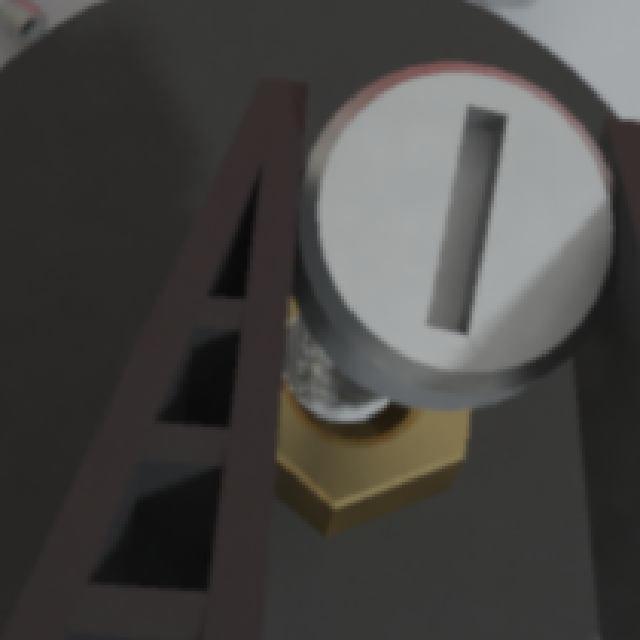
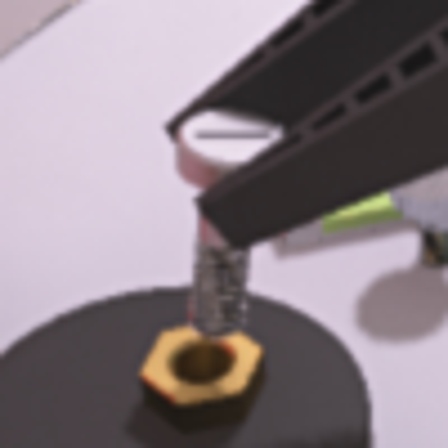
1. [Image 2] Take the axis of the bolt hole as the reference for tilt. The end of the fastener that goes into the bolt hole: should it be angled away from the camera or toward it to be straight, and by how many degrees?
Away from the camera, 7°
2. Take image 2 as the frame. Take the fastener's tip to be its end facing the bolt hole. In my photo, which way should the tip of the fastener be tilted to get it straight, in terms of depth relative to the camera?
Away from the camera
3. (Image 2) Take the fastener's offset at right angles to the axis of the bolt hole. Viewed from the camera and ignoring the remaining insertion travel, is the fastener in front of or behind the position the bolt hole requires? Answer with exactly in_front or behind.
in_front
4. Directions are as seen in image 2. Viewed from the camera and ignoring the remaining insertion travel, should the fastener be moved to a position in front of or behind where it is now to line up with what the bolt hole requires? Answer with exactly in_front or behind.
behind
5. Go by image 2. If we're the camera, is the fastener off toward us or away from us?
toward us
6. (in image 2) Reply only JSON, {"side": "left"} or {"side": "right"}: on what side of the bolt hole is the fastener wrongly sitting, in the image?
{"side": "right"}
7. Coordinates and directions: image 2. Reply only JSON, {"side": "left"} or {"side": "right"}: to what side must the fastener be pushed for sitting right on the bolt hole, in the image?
{"side": "left"}
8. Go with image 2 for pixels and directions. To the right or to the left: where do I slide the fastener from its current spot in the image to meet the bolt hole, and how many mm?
To the left, 4 mm
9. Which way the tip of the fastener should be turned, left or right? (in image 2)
It should be turned to the right.
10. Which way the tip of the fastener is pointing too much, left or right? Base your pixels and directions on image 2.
It points too much to the left.
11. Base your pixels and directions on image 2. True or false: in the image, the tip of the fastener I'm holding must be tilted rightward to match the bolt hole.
True
